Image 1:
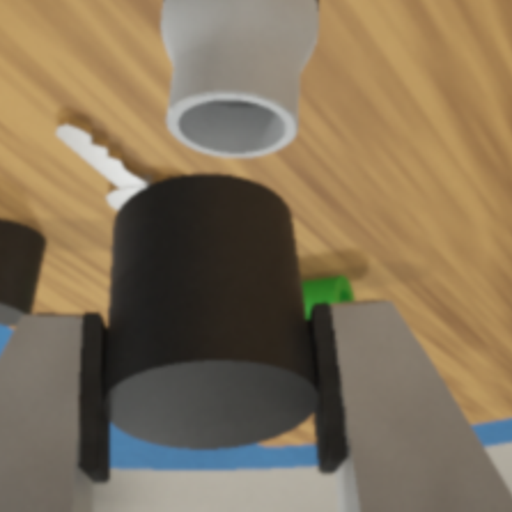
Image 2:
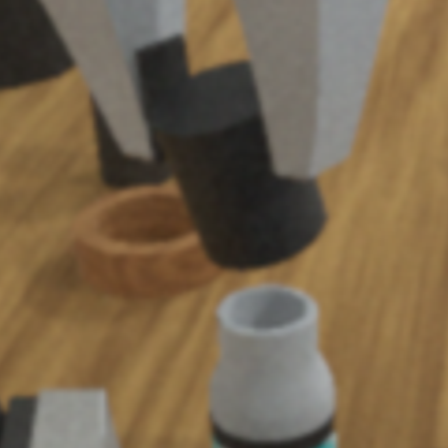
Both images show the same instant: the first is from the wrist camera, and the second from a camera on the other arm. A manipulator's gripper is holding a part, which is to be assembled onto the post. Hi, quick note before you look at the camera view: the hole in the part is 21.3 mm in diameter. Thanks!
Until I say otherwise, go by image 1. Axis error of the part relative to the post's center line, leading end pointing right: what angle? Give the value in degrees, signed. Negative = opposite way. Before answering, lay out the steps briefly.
Leading end at x=203, y=228
20 mm back along its center line: x=208, y=350
If it were straight, that would be at x=189, y=365
The difference has a component of 18.0 px right
At about 8.4 px/mm, that's 18.0 / 8.4 = 2.1 mm
Its rear end leans asin(2.1 / 20) = 6° that way, so its leading end points left
So: -6
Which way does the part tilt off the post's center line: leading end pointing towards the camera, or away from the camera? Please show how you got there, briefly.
If it were straight, the part would be seen about 66° from end-on
It's seen about 51° from end-on
Its rear end leans 66 - 51 = 15° towards the camera, so its leading end points away from the camera
So: away
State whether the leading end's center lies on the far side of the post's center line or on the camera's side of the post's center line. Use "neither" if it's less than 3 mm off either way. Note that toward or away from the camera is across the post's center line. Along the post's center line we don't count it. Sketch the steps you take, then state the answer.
Image 1: leading end at x=203, y=228, post at x=232, y=127
Image 2: leading end at x=265, y=232, post at x=266, y=309
Let g be the gap along the axis, d the offset away from image 1's camera, and s the offset to the right in image 1
s ≈ -2.7 mm
In image 1 it looks 14.4 mm out along the axis: 0.86 g + 0.52 d + 0.01 s = 14.4
In image 2 it looks 0.5 mm across the axis (right is positive): 0.67 d - 0.74 s = 0.5
Solving: g = 18.1 mm, d = -2.2 mm
So: neither
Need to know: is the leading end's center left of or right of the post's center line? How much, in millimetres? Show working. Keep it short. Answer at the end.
Leading end at x=203, y=228, post at x=232, y=127
Gap along the axis ≈ 18.1 mm
Pushed straight on, it lands at x=214, y=118
Its miss has a component of 18.8 px left
Scale that way ≈ 6.87 px/mm
Offset = 18.8 / 6.87 = 2.7 mm
So: left, 2.7 mm
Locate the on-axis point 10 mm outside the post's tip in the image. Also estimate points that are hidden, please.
x=227, y=186
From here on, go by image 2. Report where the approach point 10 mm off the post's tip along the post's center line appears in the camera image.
x=264, y=263
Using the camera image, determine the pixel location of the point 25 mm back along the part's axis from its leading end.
x=223, y=114
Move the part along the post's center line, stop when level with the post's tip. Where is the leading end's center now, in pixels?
x=270, y=317
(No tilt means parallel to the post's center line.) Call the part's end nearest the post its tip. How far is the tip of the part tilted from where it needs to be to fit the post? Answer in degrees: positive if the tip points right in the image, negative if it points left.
+14°
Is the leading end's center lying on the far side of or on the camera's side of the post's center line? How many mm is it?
camera's side, 3.5 mm
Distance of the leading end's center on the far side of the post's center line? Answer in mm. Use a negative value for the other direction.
-3.5
